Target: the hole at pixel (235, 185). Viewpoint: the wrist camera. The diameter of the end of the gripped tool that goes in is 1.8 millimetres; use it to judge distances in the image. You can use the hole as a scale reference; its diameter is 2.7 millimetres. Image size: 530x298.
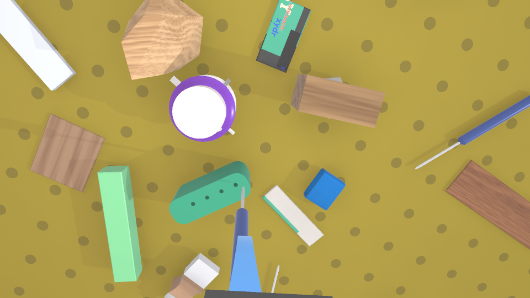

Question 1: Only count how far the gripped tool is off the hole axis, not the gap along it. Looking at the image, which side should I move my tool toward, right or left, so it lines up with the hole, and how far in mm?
Left, 5.1 mm
